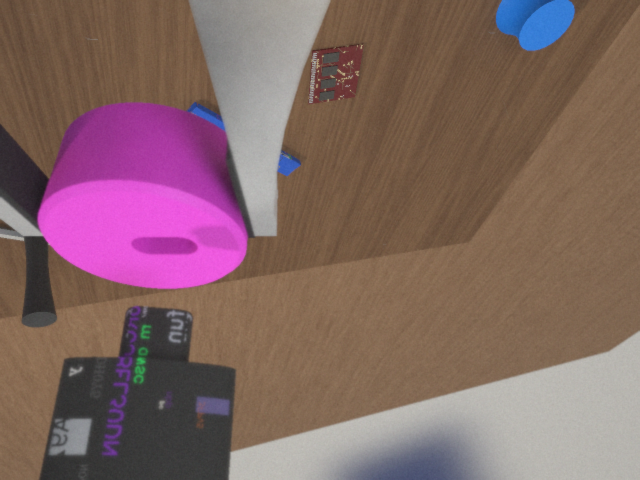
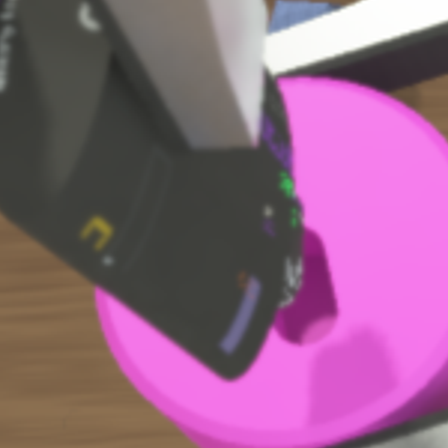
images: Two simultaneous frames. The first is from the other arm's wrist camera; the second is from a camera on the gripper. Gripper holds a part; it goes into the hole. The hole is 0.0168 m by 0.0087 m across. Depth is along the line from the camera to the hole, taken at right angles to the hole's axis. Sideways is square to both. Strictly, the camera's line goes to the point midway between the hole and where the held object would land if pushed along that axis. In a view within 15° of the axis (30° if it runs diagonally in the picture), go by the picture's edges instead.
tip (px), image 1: [160, 312]
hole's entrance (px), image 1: [164, 246]
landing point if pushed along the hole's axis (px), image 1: [171, 246]

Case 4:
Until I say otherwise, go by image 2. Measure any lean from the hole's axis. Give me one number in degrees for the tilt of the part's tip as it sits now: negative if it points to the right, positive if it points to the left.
-4.9°
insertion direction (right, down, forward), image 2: [-0.01, 0.40, 0.92]
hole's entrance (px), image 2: [298, 284]
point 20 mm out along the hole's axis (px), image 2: [269, 232]

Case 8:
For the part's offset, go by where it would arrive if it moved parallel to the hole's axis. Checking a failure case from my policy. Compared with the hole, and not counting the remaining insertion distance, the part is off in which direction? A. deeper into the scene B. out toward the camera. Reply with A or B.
B

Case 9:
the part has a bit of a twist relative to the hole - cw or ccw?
cw

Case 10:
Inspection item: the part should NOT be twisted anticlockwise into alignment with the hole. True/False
False

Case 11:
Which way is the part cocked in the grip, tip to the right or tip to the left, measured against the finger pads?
right
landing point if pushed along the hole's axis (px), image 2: [300, 296]
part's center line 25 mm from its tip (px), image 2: [208, 178]
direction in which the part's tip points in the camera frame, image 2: [0.07, 0.38, 0.92]
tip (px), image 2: [273, 250]
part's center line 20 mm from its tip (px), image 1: [148, 398]
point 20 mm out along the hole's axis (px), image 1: [152, 318]
